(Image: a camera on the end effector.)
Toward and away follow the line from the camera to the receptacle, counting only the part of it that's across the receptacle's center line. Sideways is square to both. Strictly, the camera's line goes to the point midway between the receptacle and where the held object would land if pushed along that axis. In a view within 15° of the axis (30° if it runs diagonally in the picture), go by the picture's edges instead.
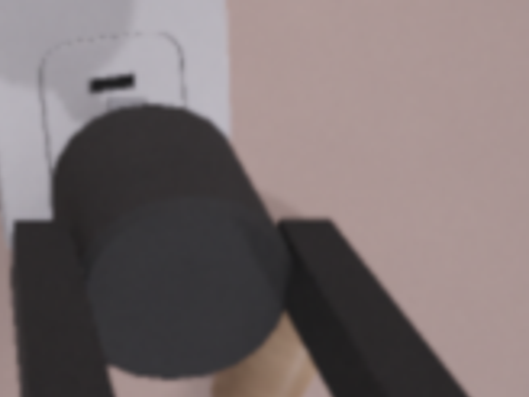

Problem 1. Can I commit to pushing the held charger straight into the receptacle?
Not yet. Twist the held charger 9 degrees counterclockwise, as seen from its back end. Then slide it straight in.
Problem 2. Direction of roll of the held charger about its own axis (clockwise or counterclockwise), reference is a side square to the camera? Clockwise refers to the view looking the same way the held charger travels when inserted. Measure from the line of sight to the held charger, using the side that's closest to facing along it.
clockwise
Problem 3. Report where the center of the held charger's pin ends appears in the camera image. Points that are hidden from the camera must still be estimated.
(122, 135)
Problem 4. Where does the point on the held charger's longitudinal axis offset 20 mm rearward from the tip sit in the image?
(148, 203)
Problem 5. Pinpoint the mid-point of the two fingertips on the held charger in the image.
(169, 251)
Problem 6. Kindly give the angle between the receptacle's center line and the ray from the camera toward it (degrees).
29 degrees
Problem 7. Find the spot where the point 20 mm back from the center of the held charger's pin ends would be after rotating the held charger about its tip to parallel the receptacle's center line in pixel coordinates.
(149, 199)
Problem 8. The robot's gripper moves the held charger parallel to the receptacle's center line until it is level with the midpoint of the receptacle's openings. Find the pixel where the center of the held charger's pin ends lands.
(114, 116)
